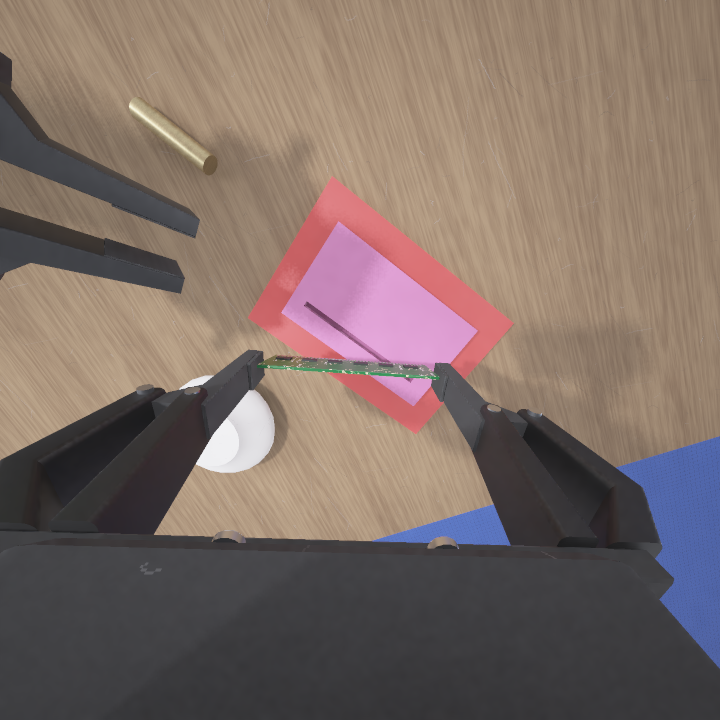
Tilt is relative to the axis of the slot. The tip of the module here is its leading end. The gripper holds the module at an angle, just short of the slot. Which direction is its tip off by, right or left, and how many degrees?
Left, 4 degrees
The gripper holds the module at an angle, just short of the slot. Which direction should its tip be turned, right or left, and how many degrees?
Right, 4 degrees
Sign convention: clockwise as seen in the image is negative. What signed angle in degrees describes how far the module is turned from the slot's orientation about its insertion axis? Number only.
32
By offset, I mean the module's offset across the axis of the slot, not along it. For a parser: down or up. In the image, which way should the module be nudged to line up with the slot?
up
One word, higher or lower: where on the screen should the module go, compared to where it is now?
higher
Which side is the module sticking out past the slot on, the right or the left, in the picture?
left
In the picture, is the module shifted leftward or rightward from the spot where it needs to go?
It's shifted leftward.
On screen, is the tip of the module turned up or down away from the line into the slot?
down
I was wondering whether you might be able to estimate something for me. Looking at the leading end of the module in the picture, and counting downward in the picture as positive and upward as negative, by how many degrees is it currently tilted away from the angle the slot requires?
+4°
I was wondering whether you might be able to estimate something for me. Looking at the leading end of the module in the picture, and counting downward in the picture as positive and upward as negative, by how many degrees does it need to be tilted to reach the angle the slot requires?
-4°
